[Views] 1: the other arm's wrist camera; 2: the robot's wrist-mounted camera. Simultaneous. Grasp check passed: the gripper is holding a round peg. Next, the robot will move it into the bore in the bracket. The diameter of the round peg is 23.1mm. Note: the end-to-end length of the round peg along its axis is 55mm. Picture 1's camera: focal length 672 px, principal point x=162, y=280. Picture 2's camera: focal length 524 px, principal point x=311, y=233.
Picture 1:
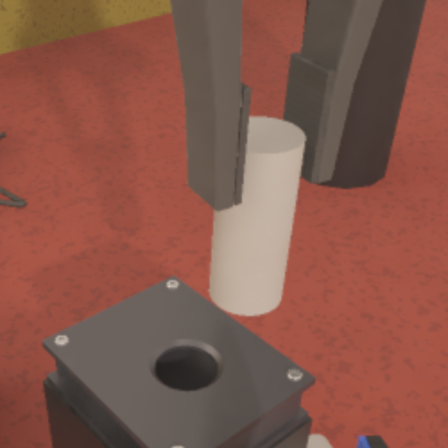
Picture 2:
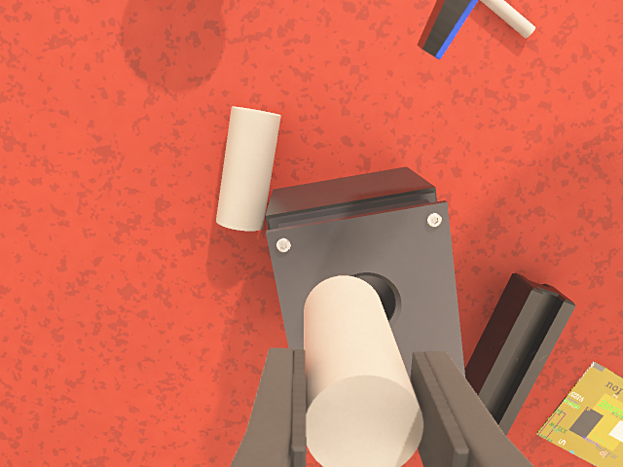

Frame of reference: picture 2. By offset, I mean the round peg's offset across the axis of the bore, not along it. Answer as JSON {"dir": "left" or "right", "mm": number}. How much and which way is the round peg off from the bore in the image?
{"dir": "left", "mm": 7.7}
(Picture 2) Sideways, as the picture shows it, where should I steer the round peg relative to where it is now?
Further right
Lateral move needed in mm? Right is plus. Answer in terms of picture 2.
7.7 mm
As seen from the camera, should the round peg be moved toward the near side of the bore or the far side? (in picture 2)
far
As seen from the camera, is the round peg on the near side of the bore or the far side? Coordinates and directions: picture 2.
near
